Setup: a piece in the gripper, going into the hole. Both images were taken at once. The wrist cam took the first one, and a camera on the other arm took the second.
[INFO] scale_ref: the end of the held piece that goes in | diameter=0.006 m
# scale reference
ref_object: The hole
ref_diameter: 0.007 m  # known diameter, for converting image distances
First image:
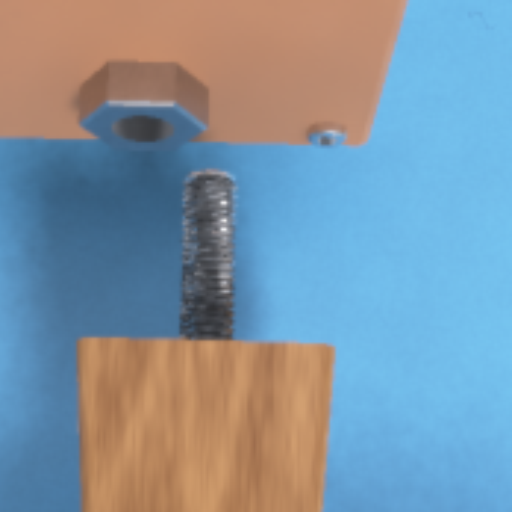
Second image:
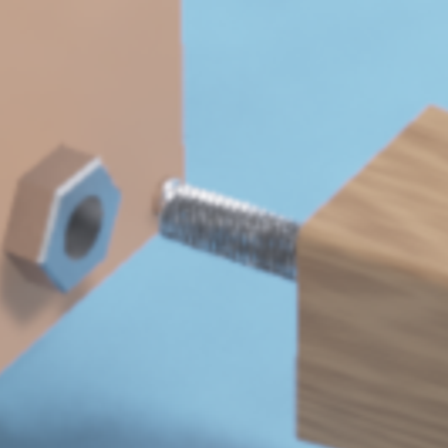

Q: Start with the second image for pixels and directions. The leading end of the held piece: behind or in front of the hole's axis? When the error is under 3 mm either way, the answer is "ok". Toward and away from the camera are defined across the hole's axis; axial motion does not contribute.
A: Behind
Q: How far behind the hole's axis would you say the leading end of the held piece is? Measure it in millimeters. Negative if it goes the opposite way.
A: 6.1
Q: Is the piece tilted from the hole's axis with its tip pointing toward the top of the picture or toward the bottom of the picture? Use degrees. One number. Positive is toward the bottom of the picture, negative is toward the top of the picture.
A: 1
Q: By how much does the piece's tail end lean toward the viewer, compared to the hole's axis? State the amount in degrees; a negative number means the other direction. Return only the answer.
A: 1
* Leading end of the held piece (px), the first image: (210, 180)
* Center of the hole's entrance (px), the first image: (143, 129)
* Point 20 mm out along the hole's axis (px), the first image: (136, 302)
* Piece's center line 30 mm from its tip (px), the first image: (203, 448)
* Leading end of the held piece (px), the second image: (172, 211)
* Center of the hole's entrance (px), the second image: (83, 228)
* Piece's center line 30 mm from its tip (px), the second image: (437, 298)
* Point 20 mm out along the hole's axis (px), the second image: (252, 289)
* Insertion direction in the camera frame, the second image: [-0.79, -0.37, 0.49]
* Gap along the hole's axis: 5.7 mm
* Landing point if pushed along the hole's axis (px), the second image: (126, 195)
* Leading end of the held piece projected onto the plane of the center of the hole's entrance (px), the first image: (211, 132)
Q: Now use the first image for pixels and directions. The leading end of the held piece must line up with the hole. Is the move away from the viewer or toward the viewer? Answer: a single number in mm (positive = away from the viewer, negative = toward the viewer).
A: -0.2
